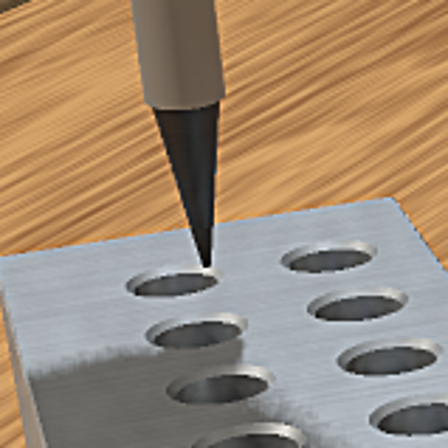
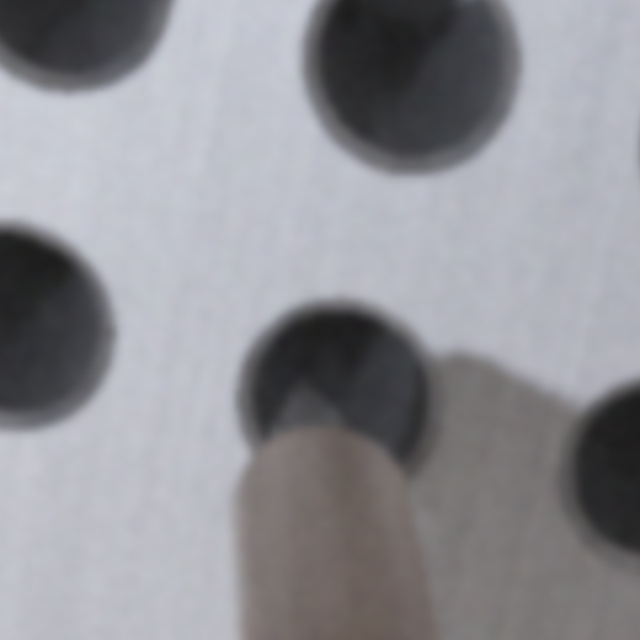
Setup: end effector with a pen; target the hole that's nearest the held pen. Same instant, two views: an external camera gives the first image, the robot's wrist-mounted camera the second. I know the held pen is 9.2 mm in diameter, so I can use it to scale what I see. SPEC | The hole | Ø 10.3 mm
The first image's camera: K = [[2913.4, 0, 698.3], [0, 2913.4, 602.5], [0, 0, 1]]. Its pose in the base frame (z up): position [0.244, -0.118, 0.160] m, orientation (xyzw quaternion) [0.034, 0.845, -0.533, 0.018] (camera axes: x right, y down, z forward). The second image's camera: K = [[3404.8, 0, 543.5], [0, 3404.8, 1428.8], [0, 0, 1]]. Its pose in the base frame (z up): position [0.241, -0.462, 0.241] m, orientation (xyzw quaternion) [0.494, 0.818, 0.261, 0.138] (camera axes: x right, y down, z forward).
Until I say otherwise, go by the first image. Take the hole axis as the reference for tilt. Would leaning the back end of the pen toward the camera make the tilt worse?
Yes
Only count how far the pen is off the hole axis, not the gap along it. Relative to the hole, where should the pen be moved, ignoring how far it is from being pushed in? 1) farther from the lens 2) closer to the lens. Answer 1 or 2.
2
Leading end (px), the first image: (206, 266)
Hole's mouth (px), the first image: (196, 330)
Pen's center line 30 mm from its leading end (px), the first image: (174, 14)
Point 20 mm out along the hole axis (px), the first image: (171, 163)
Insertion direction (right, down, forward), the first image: [0.07, 0.90, 0.43]
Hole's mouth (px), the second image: (340, 403)
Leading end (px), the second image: (302, 387)
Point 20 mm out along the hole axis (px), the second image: (333, 522)
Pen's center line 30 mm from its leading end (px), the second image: (330, 584)
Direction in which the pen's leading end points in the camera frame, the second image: [-0.10, -0.57, 0.82]
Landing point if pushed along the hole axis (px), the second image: (305, 351)
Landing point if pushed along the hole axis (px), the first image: (214, 319)
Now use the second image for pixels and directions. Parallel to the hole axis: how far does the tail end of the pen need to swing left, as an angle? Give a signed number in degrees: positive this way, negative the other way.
4
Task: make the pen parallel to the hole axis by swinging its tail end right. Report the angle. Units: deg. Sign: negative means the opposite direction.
-4
